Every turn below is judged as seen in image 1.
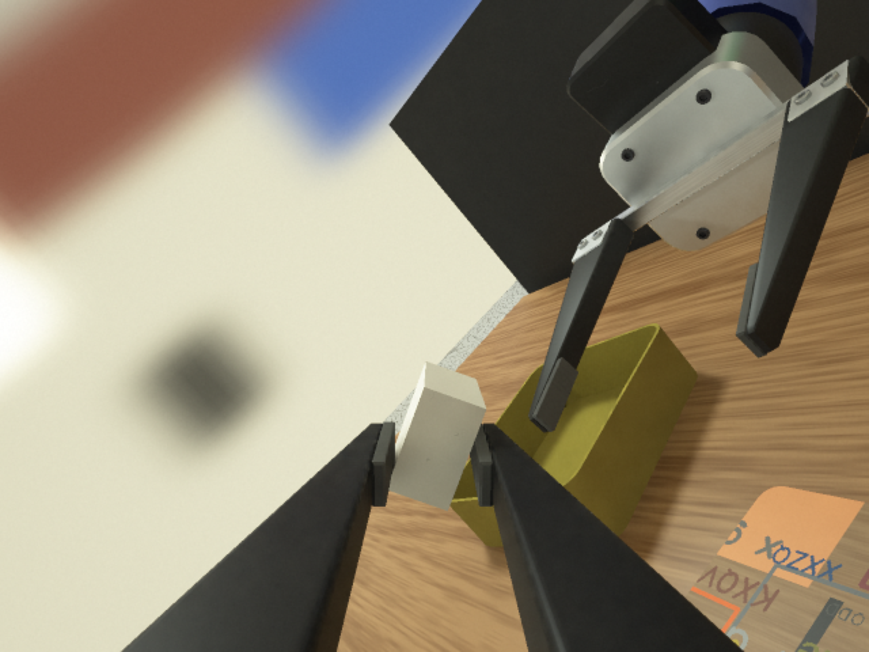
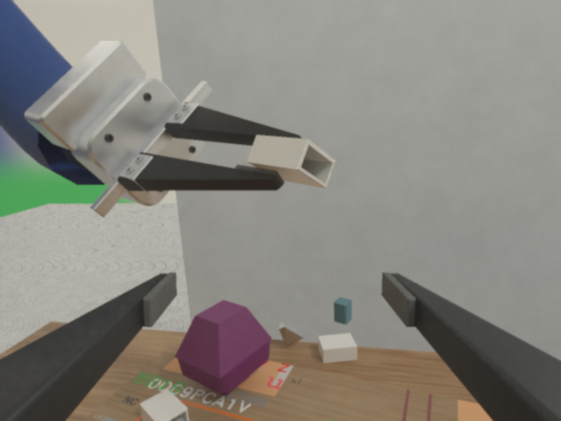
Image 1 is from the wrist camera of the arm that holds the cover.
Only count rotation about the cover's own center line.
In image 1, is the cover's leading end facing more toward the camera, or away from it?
Away
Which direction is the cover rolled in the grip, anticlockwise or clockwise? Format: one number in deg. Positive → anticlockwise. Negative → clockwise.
-19.9
